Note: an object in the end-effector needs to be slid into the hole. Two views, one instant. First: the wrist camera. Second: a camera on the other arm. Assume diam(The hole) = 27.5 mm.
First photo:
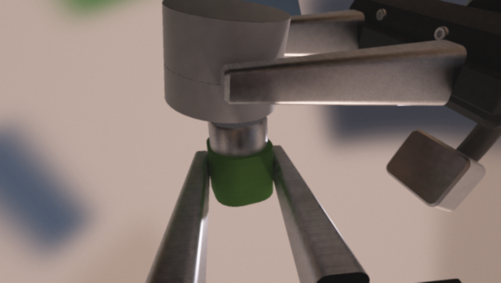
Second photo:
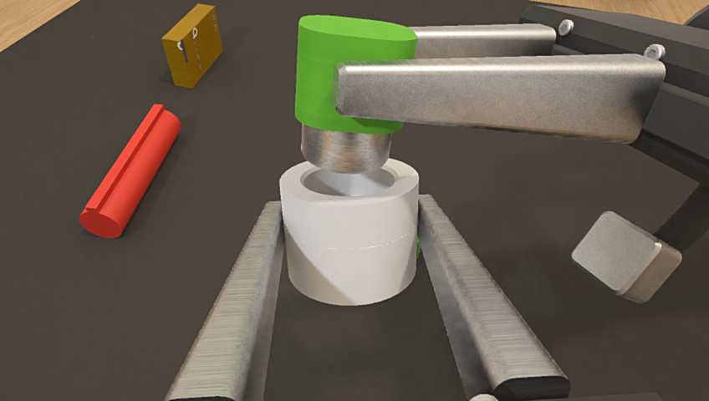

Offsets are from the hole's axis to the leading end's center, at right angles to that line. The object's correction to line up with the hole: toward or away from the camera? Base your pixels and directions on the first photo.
Toward
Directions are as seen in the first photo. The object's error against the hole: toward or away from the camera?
Away
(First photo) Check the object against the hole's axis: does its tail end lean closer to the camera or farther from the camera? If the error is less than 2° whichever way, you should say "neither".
Closer
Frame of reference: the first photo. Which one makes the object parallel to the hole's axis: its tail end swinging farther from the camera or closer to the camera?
Farther
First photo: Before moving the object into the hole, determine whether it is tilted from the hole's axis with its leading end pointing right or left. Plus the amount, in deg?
9° left
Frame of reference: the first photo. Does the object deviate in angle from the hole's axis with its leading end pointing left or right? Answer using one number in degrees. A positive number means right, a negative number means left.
-9
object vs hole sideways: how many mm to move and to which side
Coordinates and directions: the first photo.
6.8 mm, left
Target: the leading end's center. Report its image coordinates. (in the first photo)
(237, 116)
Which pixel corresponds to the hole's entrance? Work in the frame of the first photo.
(221, 97)
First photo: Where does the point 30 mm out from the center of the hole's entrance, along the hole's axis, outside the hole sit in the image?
(216, 161)
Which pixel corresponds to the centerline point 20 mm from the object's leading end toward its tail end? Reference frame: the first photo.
(239, 159)
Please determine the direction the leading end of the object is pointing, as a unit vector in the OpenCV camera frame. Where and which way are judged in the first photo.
[-0.04, -0.90, -0.44]
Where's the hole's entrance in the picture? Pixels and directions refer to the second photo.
(349, 176)
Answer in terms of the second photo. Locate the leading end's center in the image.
(344, 154)
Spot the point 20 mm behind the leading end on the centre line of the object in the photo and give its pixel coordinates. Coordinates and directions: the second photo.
(352, 83)
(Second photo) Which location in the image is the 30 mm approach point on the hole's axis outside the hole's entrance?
(345, 74)
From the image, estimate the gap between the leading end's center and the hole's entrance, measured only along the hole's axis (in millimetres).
9.4
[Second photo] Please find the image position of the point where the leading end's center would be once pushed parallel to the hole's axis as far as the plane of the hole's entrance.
(345, 186)
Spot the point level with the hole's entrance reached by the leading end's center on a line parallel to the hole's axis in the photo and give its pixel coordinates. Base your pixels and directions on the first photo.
(239, 95)
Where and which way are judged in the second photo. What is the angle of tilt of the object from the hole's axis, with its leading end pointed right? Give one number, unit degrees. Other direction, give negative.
-7
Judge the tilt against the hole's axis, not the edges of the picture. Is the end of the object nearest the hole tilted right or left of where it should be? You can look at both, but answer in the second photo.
left
